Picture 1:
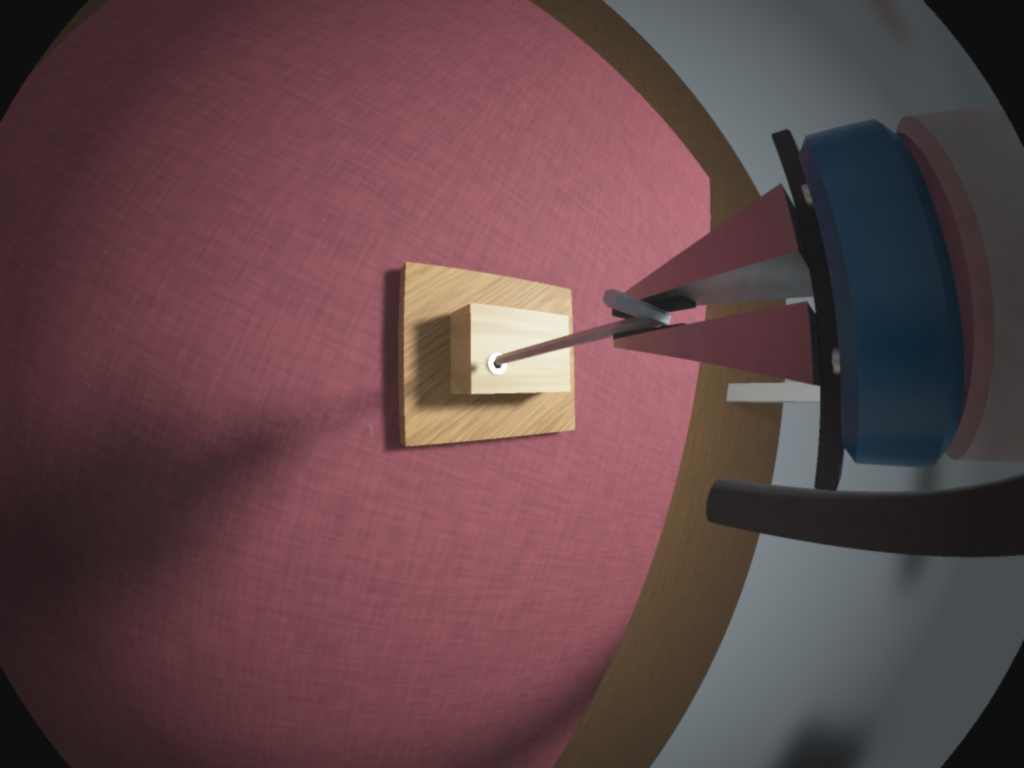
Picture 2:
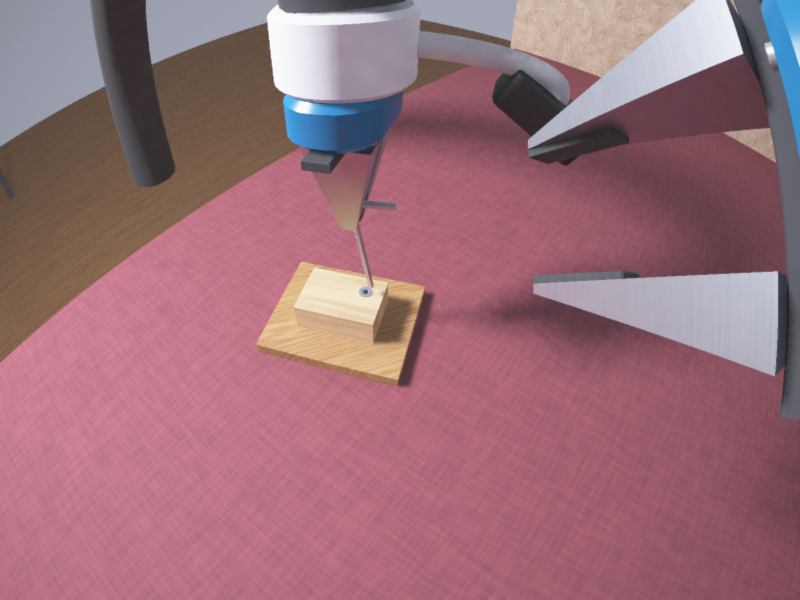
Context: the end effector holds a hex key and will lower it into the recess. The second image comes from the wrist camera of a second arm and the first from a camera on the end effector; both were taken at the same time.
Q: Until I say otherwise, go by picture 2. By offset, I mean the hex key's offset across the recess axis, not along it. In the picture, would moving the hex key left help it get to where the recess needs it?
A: Yes
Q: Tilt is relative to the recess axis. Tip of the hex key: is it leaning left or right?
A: Right.
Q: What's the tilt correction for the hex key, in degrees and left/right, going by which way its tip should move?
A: 8° left
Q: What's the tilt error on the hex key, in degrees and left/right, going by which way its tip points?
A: 8° right
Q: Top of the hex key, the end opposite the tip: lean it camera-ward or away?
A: Away
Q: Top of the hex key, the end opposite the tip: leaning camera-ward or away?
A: Camera-ward
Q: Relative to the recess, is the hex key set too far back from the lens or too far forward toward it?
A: Too far forward toward the lens, 2.2 mm.
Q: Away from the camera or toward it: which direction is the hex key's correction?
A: Away from the camera.
